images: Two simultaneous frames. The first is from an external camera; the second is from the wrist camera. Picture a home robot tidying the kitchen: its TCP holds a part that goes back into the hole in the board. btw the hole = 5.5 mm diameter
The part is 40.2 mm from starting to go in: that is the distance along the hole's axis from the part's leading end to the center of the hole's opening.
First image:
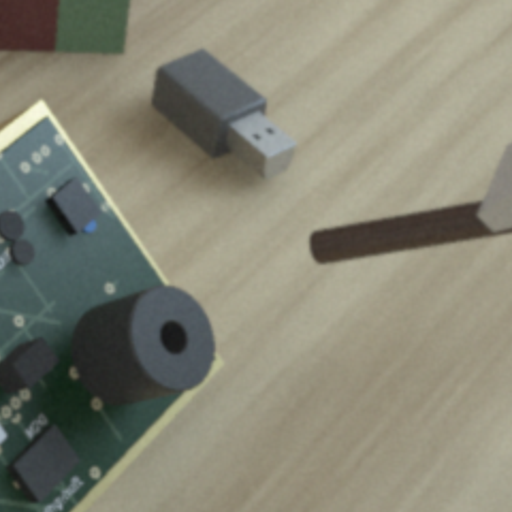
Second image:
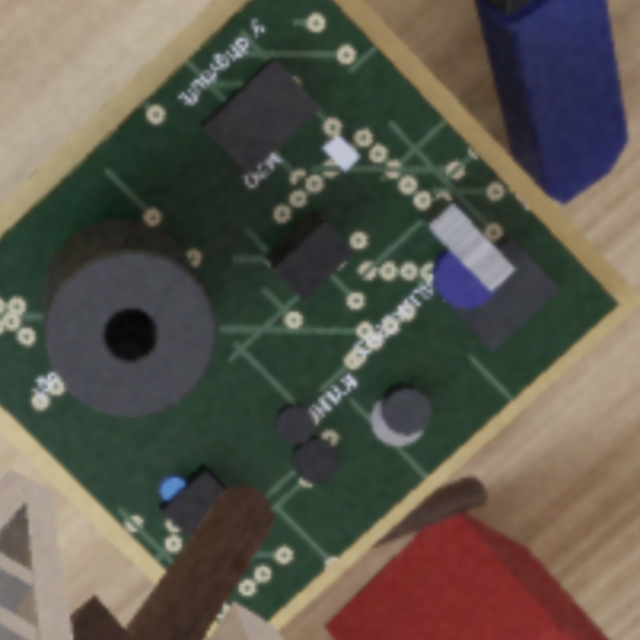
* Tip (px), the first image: [315, 247]
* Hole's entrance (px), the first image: [174, 337]
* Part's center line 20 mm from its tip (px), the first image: [456, 223]
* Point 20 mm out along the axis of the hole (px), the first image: [256, 314]
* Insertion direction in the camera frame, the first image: [-0.47, 0.29, 0.83]
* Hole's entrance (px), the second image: [131, 334]
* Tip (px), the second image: [245, 512]
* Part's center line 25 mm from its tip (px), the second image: [165, 632]
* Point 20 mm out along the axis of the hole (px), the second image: [147, 388]
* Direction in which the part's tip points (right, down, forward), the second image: [0.35, -0.16, 0.92]
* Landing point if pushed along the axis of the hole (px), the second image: [193, 378]
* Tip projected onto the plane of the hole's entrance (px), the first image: [142, 303]

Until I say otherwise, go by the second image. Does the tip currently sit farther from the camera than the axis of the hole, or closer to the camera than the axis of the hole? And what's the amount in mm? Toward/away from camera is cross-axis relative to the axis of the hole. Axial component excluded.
Farther, 6.6 mm

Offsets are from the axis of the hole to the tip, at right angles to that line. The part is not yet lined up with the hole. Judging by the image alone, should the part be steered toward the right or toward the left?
Toward the left

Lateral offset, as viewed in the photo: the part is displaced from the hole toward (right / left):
Right
